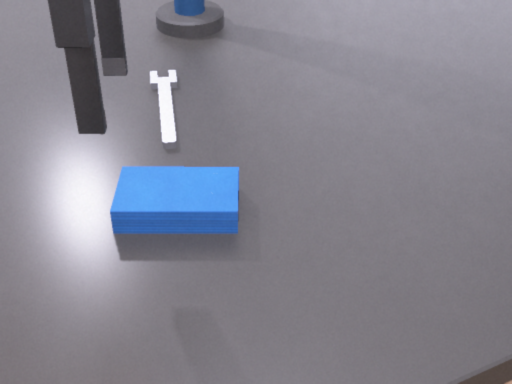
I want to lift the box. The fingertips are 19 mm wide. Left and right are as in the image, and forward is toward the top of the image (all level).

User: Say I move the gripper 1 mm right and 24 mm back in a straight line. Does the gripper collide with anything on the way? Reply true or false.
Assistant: false
